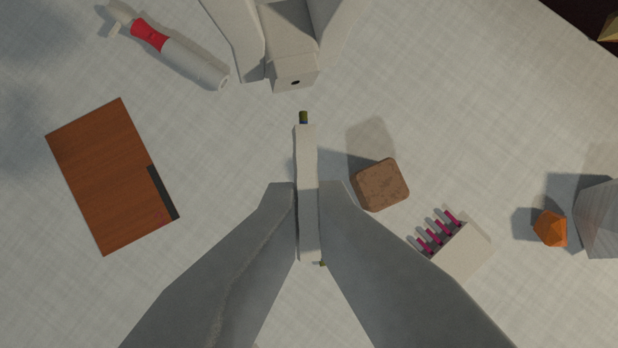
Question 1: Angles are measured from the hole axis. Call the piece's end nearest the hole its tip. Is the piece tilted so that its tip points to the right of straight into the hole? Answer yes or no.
yes
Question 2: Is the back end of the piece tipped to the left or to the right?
left
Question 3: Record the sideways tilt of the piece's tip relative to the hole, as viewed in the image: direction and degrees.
Right, 12.0°
